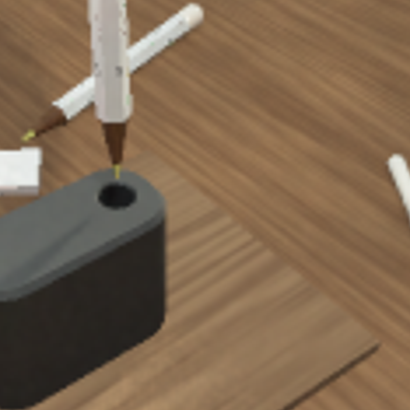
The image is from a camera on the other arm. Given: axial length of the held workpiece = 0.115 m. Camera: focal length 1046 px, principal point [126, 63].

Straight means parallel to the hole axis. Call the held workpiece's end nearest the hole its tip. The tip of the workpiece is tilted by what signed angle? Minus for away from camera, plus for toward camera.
+8°
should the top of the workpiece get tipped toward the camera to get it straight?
yes
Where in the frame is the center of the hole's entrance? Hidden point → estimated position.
[116, 195]
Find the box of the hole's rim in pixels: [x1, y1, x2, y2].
[98, 183, 135, 207]
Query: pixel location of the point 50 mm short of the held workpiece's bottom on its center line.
[108, 17]
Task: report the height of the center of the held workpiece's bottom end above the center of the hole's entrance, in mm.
6.1 mm
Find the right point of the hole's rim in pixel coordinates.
[135, 194]
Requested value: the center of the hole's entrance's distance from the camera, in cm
30.4 cm
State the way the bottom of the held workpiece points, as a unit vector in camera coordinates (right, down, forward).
[0.04, 0.89, 0.44]
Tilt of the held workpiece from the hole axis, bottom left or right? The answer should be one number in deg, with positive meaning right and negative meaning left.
2
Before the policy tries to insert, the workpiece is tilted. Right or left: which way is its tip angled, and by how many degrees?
Right, 2 degrees
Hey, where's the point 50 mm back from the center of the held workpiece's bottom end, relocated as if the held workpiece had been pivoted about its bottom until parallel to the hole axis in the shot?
[114, 29]
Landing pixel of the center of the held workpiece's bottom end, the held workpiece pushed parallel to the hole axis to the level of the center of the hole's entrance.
[117, 193]
